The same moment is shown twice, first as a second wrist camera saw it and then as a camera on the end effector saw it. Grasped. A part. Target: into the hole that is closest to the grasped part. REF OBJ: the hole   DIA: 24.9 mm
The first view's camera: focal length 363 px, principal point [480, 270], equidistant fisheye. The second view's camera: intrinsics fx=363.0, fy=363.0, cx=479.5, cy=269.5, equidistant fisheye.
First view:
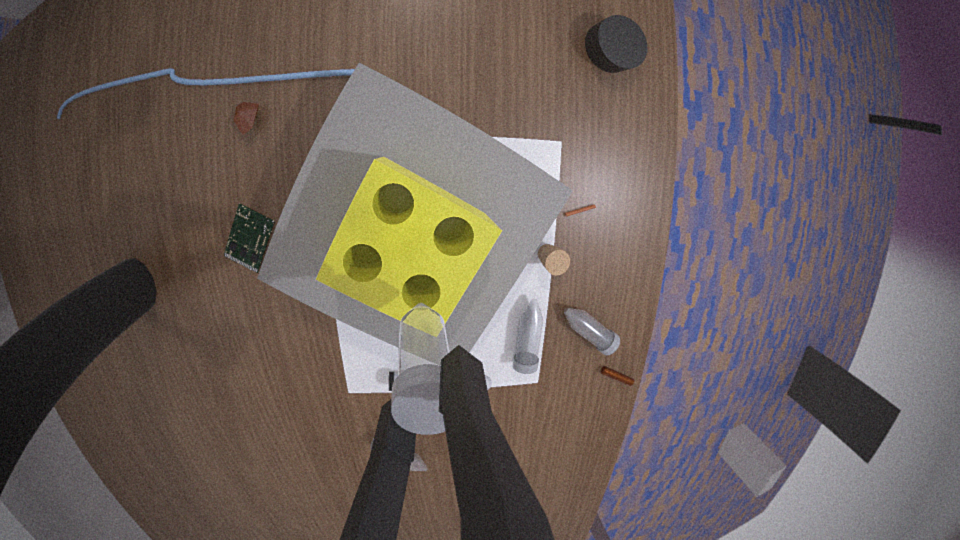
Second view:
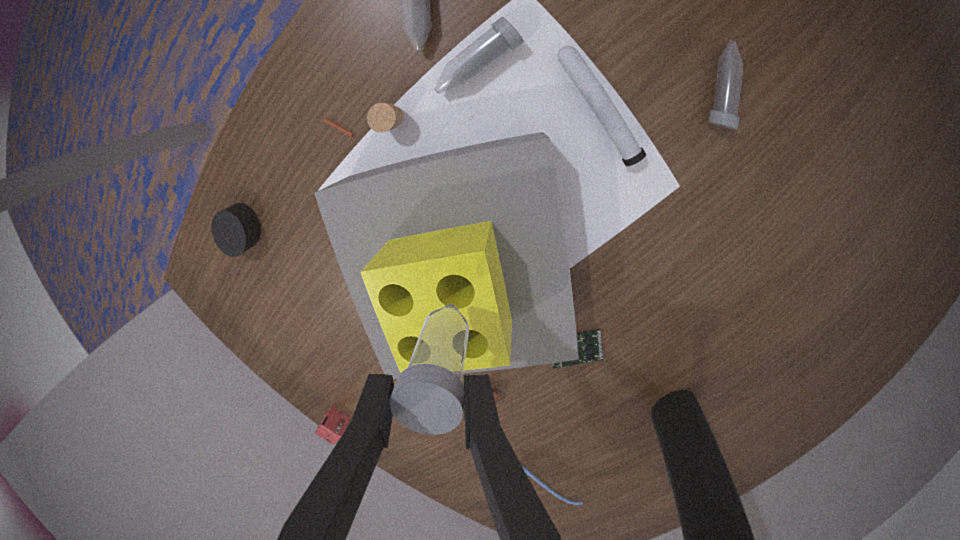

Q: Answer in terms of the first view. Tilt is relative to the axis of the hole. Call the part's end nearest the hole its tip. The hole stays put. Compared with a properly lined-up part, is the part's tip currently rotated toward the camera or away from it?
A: The tip is rotated 4° toward the camera.
